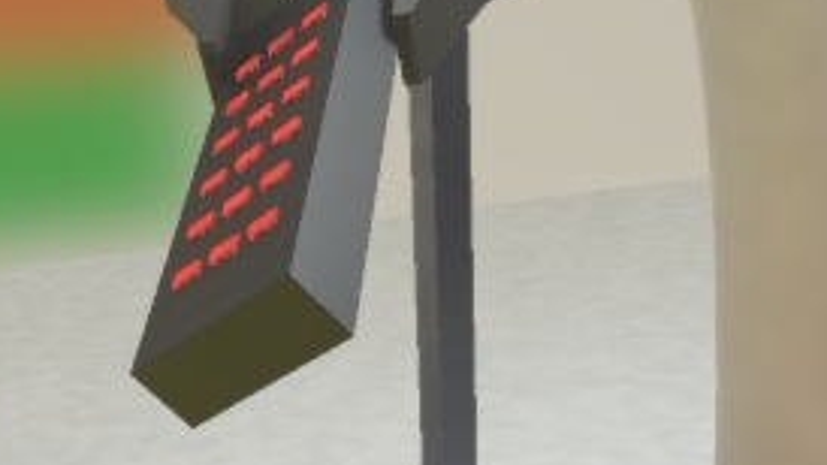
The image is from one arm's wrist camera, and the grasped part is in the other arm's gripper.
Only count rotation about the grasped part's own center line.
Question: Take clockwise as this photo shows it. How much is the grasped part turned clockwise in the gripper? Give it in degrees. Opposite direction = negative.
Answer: -29

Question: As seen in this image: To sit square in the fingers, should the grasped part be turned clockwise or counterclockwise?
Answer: Clockwise

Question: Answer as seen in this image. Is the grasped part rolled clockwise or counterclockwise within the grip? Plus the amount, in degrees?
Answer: 29° counterclockwise
